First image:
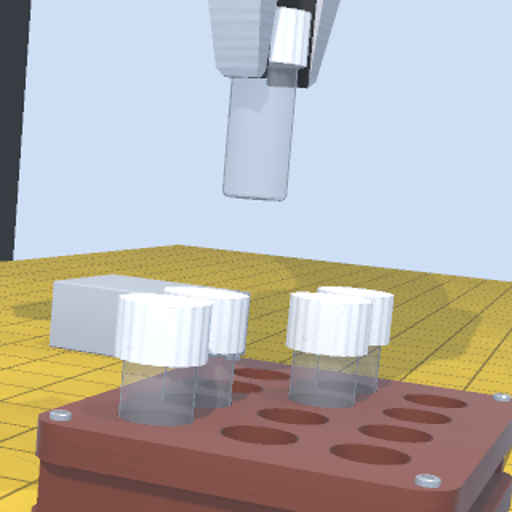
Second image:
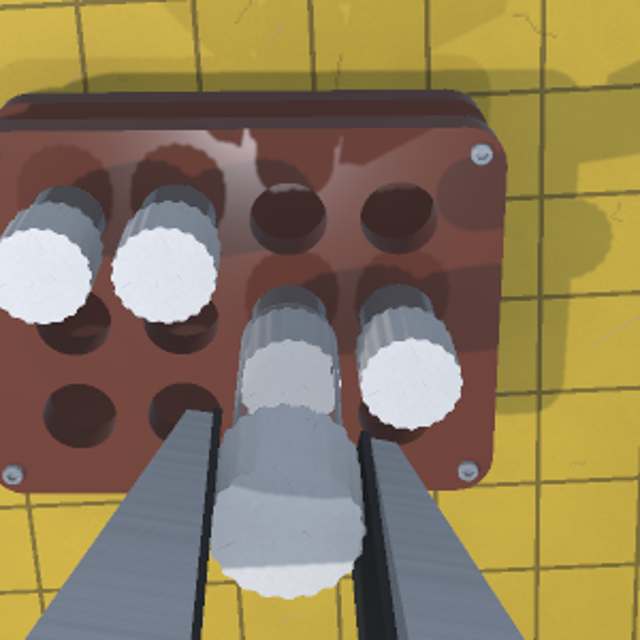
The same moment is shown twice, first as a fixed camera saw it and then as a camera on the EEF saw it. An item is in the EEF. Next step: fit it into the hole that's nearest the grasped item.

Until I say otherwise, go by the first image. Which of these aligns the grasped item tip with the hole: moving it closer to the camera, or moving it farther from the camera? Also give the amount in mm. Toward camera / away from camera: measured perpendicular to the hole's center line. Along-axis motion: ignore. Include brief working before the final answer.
The first image: leading end at (254, 198), hole at (231, 386)
The second image: leading end at (289, 343), hole at (288, 219)
Let g be the gap along the axis, d the offset away from the first image's camera, and s the offset to the right in the first image
s ≈ 1.3 mm
In the first image it looks 45.0 mm out along the axis: 0.98 g + 0.18 d = 45.0
In the second image it looks -0.2 mm across the axis (right is positive): 0.95 d + 0.32 s = -0.2
Solving: g = 46.0 mm, d = -0.6 mm
=> Farther, 0.6 mm
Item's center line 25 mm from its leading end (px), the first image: (263, 92)
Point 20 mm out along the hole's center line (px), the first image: (238, 305)
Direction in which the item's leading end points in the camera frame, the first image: [-0.08, 0.99, 0.13]
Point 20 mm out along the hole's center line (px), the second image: (288, 263)
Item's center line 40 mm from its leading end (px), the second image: (285, 511)
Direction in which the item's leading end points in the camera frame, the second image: [0.02, -0.25, 0.97]
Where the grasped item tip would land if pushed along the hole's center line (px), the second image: (287, 226)
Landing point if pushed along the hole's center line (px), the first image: (236, 387)
